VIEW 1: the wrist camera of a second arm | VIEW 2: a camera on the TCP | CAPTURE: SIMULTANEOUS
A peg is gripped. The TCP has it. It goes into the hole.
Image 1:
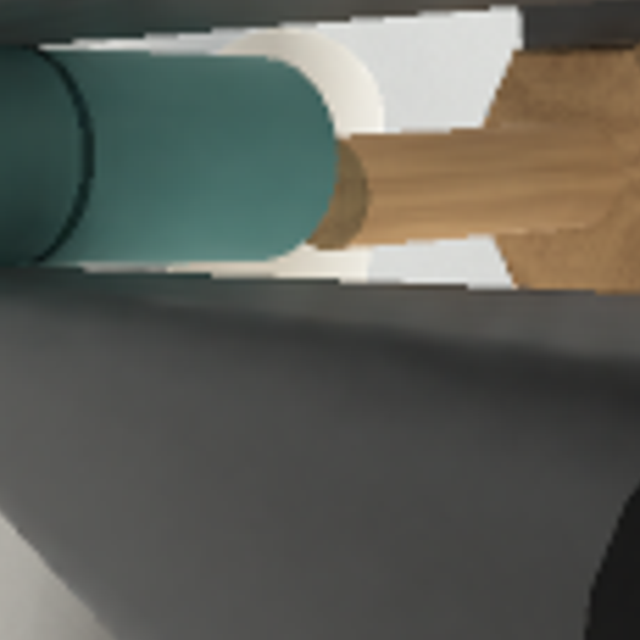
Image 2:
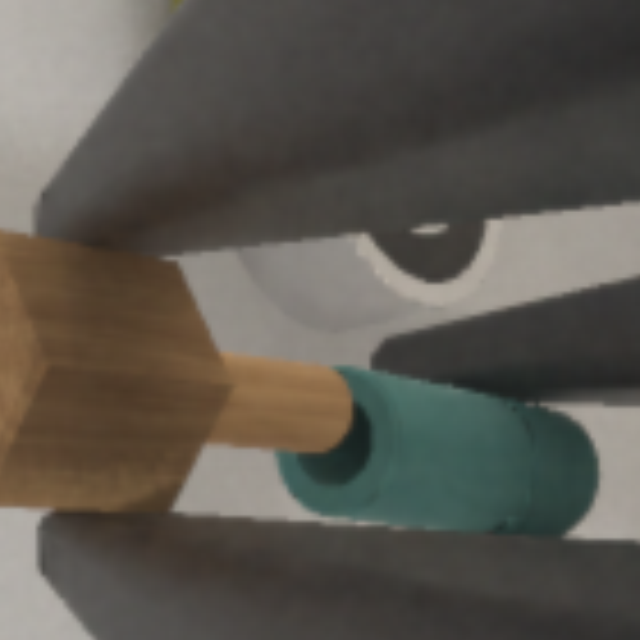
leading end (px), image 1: (324, 193)
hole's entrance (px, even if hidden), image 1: (262, 158)
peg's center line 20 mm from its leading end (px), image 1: (583, 174)
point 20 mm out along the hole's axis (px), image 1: (517, 161)
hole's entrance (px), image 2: (333, 440)
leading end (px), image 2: (314, 408)
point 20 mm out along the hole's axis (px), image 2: (131, 406)
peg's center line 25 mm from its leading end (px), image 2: (56, 381)
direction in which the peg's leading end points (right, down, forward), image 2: [0.70, 0.07, 0.71]
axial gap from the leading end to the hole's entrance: 3 mm
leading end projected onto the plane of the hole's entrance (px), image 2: (346, 414)
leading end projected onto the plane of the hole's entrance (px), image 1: (276, 193)
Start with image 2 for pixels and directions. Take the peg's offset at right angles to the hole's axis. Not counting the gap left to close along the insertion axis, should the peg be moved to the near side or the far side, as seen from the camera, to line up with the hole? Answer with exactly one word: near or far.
far
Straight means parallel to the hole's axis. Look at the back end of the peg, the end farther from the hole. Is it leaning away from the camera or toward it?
Toward it
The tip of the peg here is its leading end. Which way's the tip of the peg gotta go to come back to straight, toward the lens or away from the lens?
Toward
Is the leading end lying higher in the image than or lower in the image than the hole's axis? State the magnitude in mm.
higher, 2 mm
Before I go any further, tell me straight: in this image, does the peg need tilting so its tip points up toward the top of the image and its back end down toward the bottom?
No
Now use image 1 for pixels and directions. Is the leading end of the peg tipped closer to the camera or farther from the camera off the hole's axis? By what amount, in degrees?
farther, 2°
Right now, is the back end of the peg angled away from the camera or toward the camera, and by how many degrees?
Toward the camera, 2 degrees
